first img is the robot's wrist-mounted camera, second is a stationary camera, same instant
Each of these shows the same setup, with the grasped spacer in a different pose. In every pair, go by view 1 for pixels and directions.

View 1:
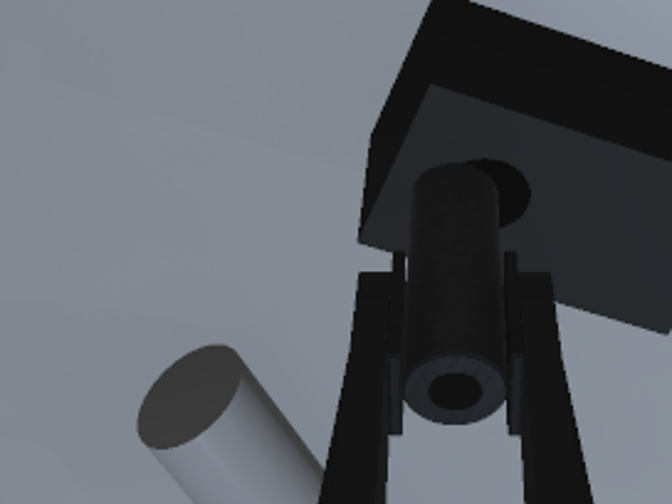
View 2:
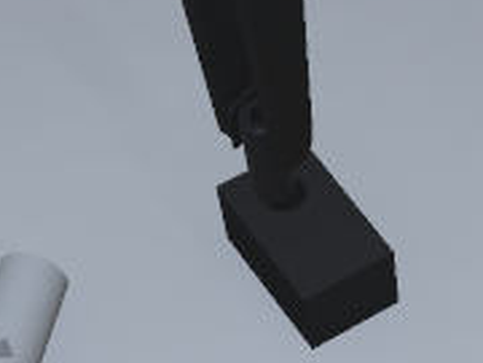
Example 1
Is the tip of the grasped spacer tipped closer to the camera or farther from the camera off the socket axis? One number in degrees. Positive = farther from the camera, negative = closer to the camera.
-1
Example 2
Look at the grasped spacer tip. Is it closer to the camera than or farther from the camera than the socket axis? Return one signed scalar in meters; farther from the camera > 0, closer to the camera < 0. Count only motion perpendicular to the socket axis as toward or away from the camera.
+0.0001
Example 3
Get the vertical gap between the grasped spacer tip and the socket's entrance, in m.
0.0003 m

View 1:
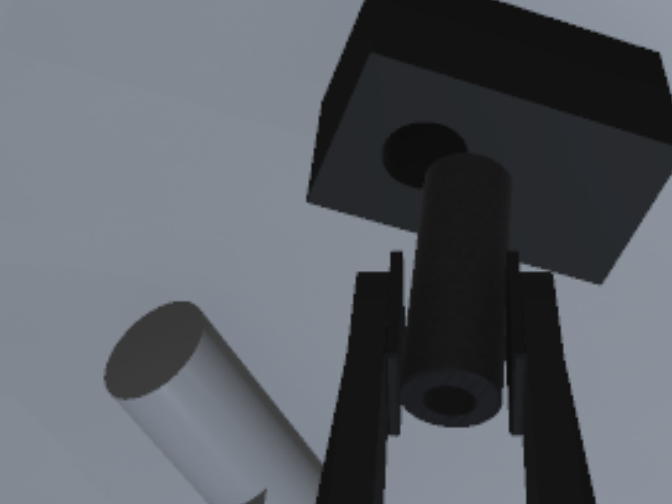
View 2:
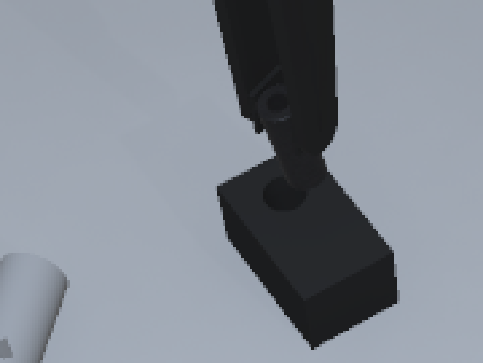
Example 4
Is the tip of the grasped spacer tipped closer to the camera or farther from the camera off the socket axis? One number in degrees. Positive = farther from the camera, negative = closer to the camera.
-8
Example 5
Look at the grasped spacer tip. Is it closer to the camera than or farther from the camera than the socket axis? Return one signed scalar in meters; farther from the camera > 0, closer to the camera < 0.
-0.0037
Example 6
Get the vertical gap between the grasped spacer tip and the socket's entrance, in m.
0.0094 m

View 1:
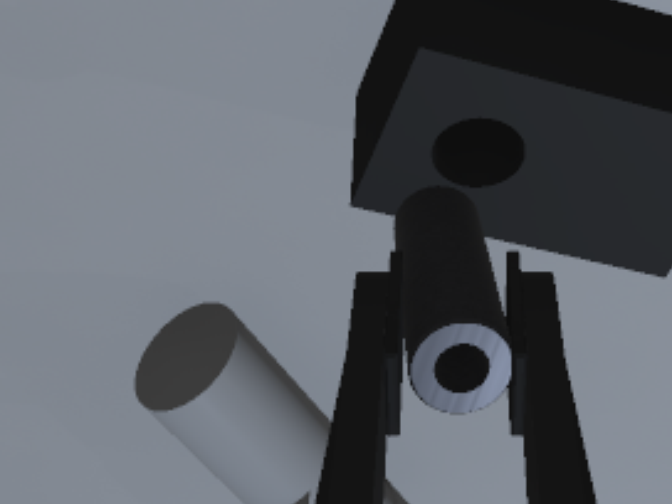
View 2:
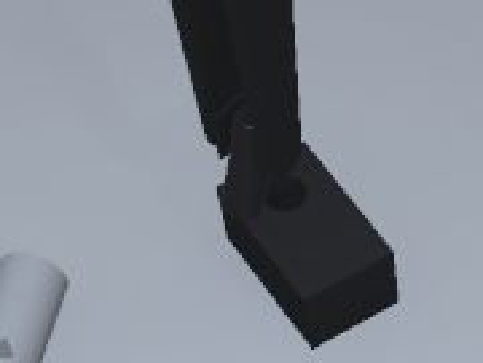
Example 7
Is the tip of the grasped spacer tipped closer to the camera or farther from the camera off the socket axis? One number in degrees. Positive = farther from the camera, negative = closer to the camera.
+18
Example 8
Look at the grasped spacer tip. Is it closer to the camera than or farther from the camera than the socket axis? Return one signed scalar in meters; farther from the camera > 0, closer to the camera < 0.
+0.0108
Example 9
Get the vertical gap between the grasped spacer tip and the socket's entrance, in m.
0.0020 m
